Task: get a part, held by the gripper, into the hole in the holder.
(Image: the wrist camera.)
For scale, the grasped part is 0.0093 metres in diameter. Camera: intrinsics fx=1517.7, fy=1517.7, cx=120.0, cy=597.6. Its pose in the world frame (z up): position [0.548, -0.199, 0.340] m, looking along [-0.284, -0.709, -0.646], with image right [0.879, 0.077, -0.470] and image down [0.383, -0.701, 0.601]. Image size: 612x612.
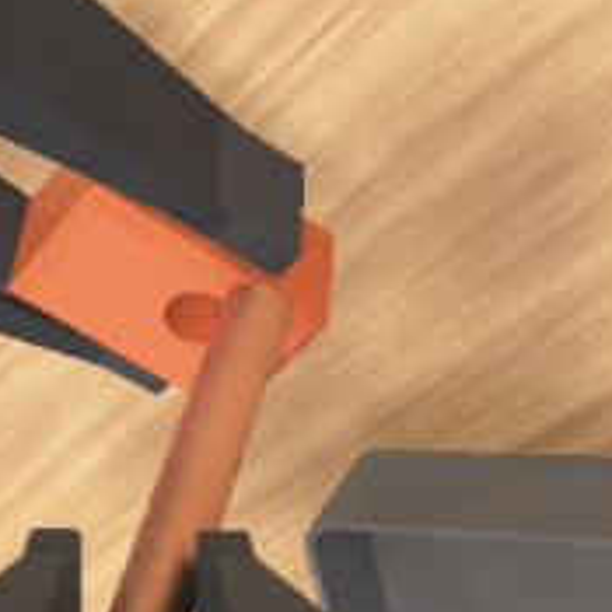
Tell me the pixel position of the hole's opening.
[197, 318]

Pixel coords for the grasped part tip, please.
[256, 307]

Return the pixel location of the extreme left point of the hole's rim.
[163, 314]

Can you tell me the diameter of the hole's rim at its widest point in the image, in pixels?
68

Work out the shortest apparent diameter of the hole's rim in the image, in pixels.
51

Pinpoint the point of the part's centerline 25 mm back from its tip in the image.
[215, 425]

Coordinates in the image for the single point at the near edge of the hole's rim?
[200, 291]

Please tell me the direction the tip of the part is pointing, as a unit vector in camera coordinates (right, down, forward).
[0.27, -0.73, 0.64]

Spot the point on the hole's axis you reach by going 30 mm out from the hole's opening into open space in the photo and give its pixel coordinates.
[174, 473]

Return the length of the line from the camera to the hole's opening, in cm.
22.0 cm

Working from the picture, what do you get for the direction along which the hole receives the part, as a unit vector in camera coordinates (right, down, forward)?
[0.13, -0.79, 0.60]

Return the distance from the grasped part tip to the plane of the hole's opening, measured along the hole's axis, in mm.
1.9

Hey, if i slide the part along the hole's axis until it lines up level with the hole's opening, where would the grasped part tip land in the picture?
[257, 298]

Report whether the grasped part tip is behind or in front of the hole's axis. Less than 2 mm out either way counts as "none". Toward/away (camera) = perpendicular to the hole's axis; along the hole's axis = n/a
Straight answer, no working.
In front

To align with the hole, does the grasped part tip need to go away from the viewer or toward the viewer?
Away

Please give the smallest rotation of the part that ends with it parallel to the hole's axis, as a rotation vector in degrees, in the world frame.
[3, 8, 0]

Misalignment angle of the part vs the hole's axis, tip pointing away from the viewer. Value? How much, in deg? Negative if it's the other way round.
+3

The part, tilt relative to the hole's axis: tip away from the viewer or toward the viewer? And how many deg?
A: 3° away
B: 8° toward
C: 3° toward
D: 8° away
A

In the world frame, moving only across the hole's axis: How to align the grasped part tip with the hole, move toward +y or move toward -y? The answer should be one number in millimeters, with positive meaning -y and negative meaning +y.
+5.0

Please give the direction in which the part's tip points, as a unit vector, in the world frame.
[-0.22, 0.08, -0.97]
